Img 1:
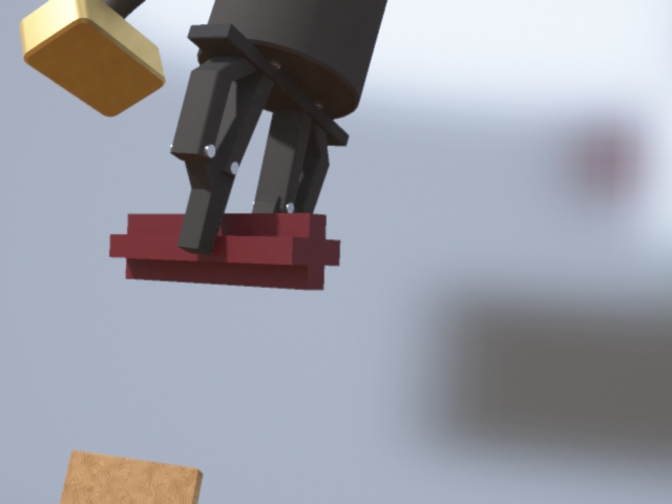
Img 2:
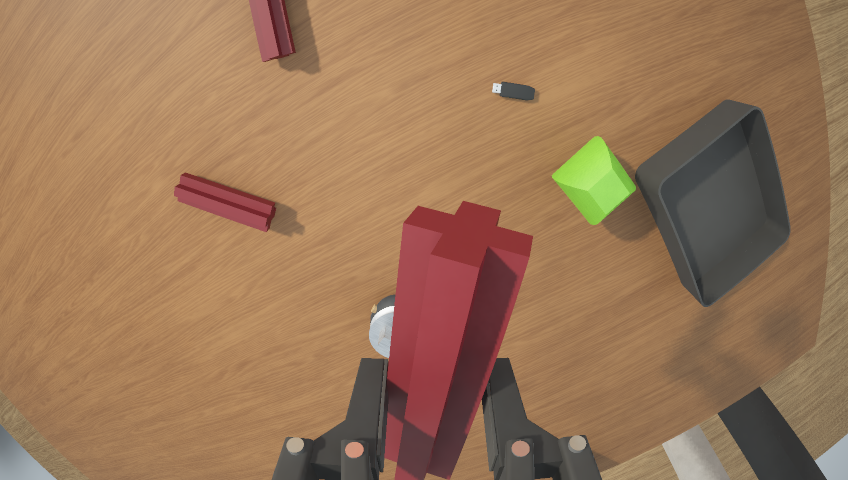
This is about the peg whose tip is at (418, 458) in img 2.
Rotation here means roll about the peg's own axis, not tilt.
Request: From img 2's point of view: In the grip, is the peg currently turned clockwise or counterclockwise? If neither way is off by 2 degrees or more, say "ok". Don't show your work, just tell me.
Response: clockwise
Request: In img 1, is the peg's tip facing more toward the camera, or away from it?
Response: toward
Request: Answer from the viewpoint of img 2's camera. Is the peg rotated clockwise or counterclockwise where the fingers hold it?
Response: clockwise
